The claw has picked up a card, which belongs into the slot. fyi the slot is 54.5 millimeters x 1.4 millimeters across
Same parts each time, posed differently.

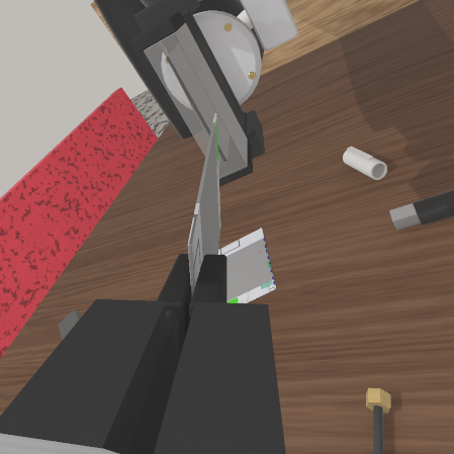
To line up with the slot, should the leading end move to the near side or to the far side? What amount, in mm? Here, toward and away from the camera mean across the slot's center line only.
near side, 18.8 mm
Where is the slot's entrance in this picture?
(198, 112)
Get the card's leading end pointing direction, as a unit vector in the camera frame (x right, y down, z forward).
[0.08, -0.43, 0.90]
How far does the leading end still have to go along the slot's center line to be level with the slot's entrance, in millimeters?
17.3 mm

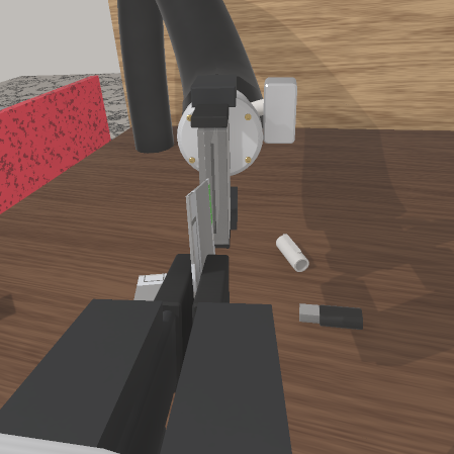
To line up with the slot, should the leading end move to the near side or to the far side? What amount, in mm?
near side, 1.7 mm
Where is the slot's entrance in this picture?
(213, 190)
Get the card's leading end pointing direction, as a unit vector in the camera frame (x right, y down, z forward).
[0.06, -0.01, 1.00]
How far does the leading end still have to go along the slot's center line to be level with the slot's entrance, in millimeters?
46.0 mm

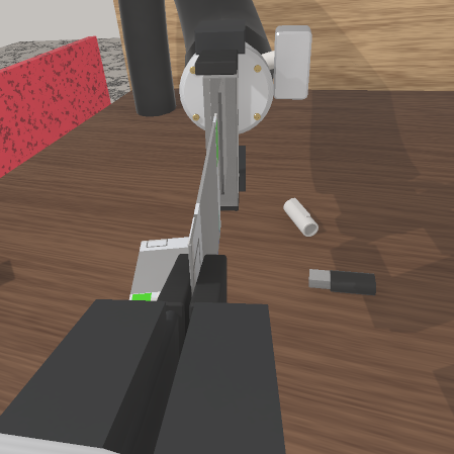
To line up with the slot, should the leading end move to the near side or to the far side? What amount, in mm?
0.0 mm
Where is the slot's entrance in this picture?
(221, 146)
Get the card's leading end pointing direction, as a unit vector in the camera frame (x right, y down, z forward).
[0.08, -0.43, 0.90]
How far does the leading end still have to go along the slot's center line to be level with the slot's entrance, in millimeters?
27.9 mm

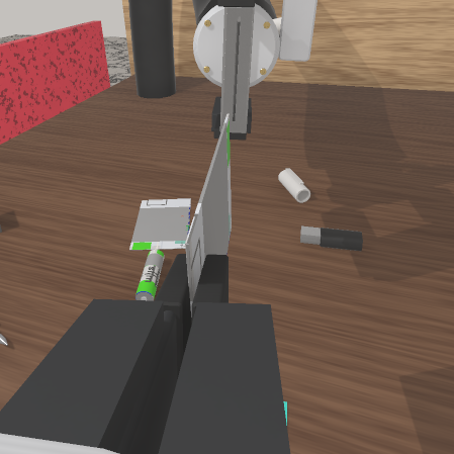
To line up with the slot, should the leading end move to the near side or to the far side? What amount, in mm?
near side, 28.1 mm
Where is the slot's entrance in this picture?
(236, 74)
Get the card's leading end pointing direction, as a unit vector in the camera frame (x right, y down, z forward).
[0.15, -0.42, 0.89]
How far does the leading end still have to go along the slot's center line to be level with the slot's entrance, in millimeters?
Can't tell exactly from nearly end-on: probably 49 to 73 mm. A look from the side would settle it.

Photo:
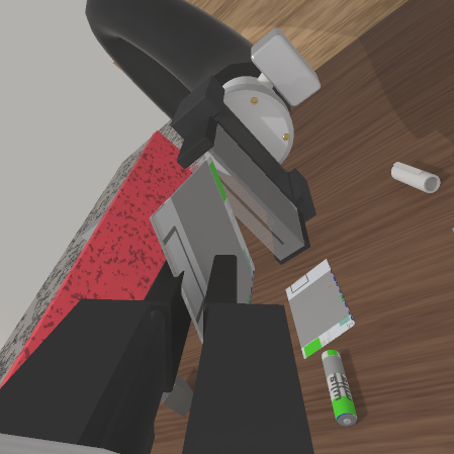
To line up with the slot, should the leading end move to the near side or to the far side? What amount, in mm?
far side, 8.4 mm
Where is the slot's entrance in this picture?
(248, 209)
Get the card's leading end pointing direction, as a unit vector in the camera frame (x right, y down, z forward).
[0.16, -0.18, 0.97]
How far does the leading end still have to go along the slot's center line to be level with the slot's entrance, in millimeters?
16.7 mm
